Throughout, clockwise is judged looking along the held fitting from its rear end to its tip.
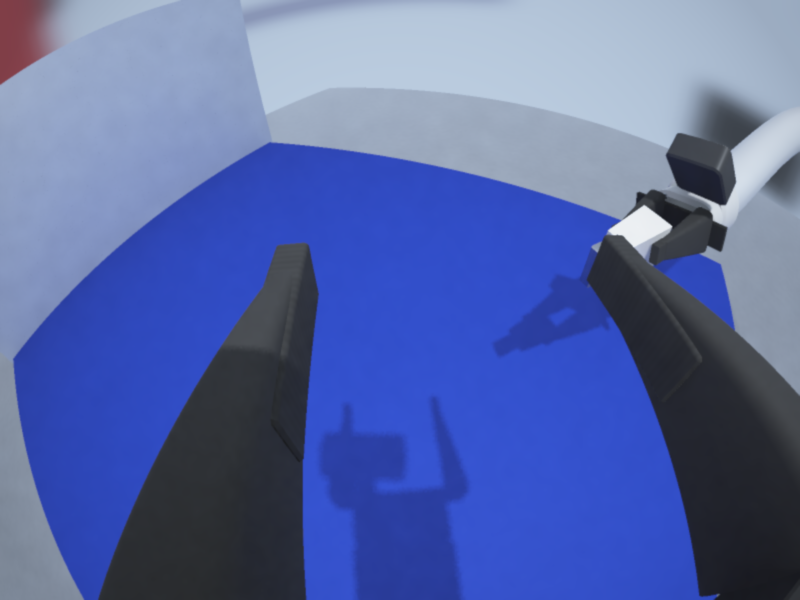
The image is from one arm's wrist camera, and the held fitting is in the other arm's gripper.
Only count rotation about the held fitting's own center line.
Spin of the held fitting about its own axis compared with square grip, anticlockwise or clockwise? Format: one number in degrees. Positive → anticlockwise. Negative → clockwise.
15
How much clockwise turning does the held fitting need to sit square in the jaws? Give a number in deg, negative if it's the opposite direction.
15
